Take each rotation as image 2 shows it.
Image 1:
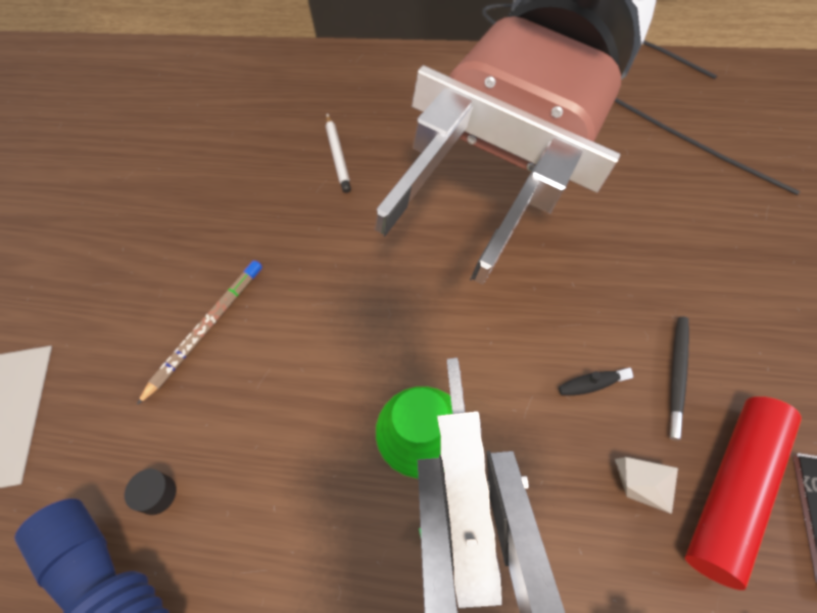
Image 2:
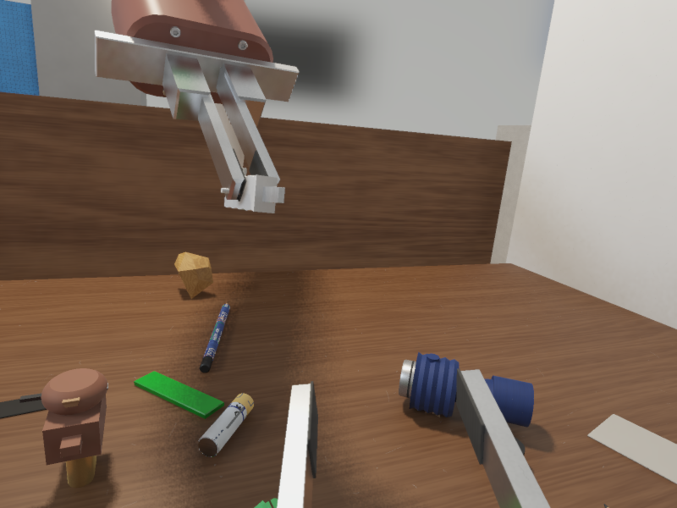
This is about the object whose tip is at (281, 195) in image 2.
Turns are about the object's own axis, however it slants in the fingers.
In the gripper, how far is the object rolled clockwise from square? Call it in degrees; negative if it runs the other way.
6
